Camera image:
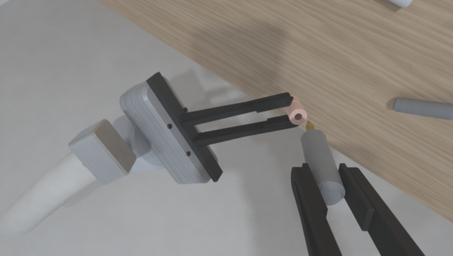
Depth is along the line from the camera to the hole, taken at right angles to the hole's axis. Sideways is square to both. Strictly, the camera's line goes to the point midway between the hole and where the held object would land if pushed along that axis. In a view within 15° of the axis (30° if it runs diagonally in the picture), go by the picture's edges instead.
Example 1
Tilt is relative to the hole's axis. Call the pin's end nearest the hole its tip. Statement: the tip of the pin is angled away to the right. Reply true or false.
true
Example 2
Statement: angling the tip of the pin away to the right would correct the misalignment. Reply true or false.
false
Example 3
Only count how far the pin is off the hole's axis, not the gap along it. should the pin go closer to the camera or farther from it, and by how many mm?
farther from the camera, 9.7 mm
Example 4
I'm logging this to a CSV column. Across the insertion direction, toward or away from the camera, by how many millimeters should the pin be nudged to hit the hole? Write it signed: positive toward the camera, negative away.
-9.7
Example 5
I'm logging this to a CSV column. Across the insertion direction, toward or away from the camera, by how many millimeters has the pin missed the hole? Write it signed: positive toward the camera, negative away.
9.7
